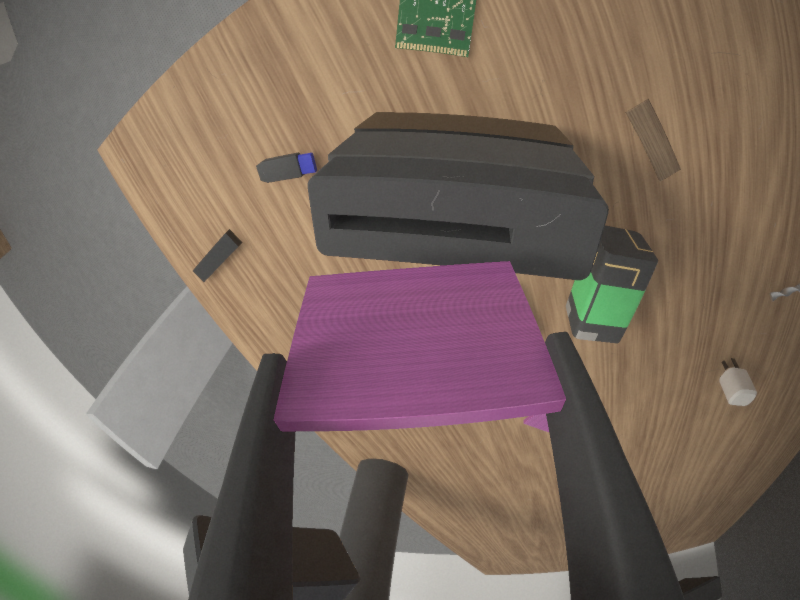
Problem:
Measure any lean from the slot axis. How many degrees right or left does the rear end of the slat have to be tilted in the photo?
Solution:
11° left.
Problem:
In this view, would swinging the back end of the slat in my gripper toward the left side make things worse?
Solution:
No
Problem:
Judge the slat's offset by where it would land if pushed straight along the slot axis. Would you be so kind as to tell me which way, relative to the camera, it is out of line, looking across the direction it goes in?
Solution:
Away from the camera
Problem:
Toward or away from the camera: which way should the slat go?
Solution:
Toward the camera
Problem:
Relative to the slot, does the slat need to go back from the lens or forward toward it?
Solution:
Forward toward the lens, 6.7 mm.
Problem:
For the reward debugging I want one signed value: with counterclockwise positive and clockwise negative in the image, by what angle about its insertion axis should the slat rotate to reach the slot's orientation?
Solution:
-4°
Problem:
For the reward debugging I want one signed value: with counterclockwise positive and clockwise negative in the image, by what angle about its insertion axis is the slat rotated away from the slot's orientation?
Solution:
4°
